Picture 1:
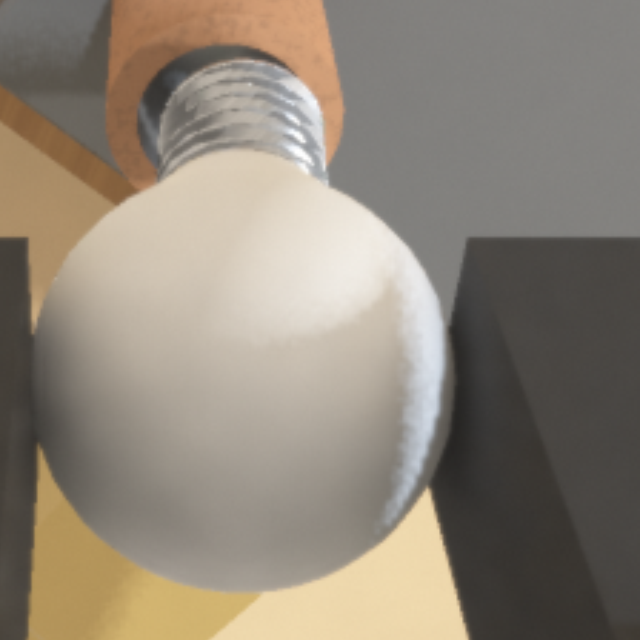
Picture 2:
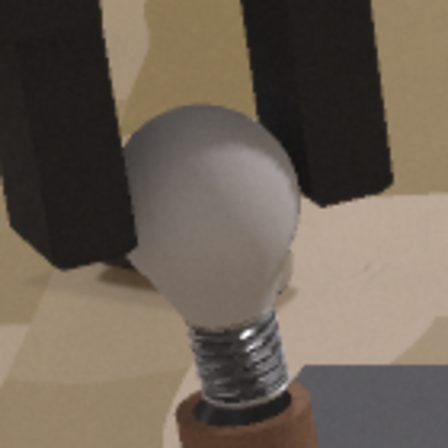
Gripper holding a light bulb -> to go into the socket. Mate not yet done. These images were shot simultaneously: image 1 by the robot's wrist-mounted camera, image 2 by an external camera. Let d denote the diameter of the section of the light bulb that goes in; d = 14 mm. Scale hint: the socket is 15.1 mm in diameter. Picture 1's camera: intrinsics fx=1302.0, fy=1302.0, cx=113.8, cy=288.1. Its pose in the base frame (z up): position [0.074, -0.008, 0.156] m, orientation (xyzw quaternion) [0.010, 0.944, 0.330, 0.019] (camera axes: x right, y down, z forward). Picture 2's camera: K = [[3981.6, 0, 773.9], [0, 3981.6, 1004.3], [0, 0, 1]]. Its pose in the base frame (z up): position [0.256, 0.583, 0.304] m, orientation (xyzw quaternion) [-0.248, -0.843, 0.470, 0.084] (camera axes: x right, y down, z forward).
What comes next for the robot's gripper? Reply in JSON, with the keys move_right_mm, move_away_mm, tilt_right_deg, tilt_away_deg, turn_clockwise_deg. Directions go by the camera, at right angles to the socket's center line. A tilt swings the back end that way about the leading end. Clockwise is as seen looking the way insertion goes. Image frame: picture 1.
{"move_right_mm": -1.5, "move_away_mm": 0.6, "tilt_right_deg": 3, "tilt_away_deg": -1, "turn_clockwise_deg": 0}
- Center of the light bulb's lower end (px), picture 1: (241, 126)
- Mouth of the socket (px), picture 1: (223, 122)
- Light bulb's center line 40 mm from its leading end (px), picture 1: (237, 481)
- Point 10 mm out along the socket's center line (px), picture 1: (228, 187)
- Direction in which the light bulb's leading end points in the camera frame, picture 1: [0.08, -0.64, 0.76]
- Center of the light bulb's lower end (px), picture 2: (246, 389)
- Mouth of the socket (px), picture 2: (242, 405)
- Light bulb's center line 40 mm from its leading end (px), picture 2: (191, 143)
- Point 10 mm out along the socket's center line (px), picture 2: (231, 344)
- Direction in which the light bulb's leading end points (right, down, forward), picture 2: [0.12, 0.80, 0.58]
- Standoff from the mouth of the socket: 1.9 mm
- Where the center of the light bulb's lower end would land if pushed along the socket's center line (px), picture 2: (248, 401)
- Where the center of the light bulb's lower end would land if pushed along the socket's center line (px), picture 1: (240, 114)
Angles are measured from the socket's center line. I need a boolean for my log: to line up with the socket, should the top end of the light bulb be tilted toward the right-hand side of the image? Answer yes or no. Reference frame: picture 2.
yes
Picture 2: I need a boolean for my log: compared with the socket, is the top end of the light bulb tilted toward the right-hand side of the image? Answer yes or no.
no
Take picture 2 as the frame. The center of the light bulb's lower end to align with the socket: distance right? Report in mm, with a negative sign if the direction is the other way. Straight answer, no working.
-1.1
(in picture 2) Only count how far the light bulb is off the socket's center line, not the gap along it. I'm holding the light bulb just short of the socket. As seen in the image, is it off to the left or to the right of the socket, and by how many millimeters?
To the right, 1.1 mm
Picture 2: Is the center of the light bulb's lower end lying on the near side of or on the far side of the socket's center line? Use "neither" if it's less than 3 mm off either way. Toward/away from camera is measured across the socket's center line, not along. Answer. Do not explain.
neither
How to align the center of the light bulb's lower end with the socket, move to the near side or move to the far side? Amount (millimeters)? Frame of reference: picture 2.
Near side, 1.2 mm
